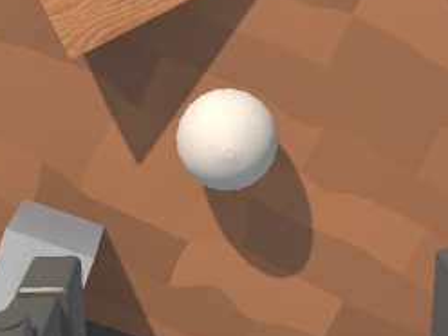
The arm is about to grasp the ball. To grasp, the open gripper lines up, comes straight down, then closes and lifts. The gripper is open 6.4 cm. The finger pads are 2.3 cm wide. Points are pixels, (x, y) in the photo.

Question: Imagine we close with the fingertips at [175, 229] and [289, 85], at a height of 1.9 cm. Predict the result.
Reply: It's held firmly, and lifts cleanly.
